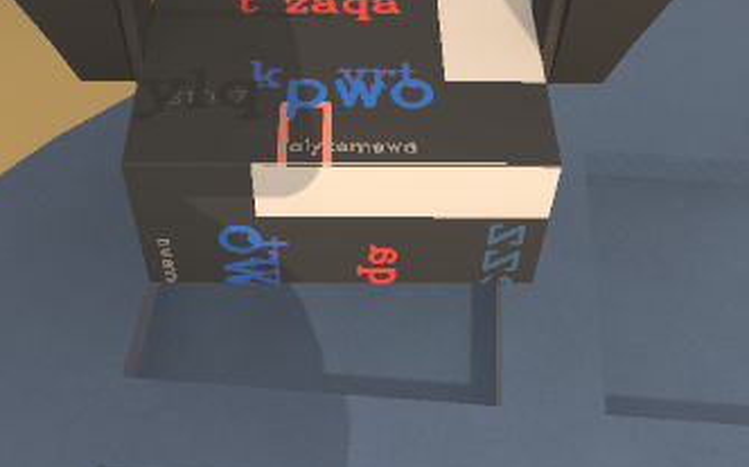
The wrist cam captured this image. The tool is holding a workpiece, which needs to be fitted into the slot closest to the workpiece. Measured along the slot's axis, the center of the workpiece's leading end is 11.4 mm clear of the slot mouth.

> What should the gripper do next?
Roll the workpiece 5.1 degrees clockwise, as seen from its rear end. Move the workpiece 0.0019 m to the left and 0.0080 m nearer to the camera. Then slide it straight in.
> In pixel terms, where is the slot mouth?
[329, 249]
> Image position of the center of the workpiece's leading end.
[341, 152]
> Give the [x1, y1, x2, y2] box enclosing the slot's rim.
[121, 123, 502, 406]
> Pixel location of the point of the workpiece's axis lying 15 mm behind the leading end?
[342, 65]
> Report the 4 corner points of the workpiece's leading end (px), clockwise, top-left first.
[187, 45], [496, 47], [531, 284], [150, 283]
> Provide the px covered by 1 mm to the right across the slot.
6.8
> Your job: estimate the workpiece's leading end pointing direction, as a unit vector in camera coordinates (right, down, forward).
[-0.01, 0.58, 0.81]
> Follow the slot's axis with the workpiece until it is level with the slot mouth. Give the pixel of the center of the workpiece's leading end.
[341, 209]
